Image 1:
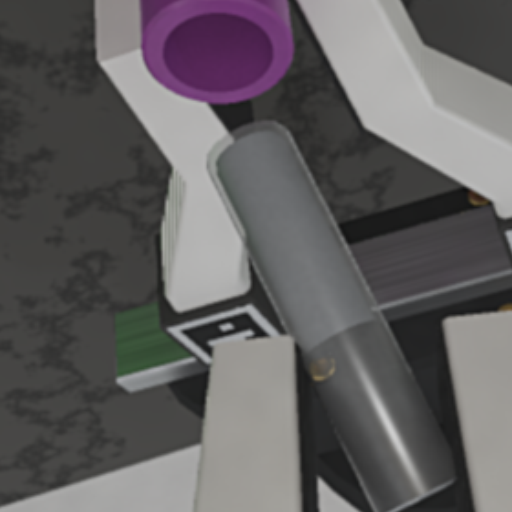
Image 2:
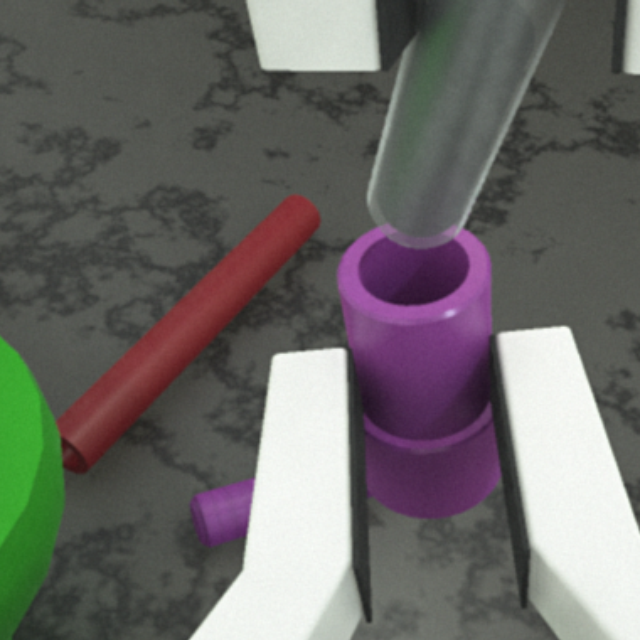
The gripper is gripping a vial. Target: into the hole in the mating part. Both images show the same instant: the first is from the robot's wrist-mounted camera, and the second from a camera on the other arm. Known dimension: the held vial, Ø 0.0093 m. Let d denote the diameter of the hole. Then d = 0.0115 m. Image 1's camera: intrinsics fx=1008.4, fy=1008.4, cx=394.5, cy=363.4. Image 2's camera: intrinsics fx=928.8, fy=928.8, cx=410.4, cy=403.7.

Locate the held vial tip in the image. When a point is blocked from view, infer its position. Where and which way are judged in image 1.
[244, 144]

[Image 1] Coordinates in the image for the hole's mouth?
[218, 54]

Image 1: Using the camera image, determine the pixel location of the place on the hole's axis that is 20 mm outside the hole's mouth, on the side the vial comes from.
[232, 211]

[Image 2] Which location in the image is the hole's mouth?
[413, 266]

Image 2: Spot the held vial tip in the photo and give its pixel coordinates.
[415, 208]

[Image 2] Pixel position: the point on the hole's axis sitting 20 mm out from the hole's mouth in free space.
[397, 91]

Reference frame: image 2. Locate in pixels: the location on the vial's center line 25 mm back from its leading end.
[488, 4]

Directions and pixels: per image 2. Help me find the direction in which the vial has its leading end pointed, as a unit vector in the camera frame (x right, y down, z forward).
[-0.19, 0.35, 0.92]

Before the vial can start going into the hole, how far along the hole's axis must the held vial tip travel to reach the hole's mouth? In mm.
9.9 mm

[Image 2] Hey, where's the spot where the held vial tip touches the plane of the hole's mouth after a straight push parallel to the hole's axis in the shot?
[422, 286]

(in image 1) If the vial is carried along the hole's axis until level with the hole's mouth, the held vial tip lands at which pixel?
[237, 71]

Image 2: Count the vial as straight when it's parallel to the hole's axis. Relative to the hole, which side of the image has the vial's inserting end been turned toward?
Left

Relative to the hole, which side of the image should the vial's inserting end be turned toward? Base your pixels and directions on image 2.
Right

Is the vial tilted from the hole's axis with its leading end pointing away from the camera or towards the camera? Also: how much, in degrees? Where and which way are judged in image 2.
Away, 20°

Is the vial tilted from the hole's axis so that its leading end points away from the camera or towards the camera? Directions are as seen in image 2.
Away

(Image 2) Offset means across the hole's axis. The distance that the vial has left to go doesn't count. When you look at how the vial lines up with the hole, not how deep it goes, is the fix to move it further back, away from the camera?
Yes

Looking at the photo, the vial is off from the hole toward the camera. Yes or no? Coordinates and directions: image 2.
Yes
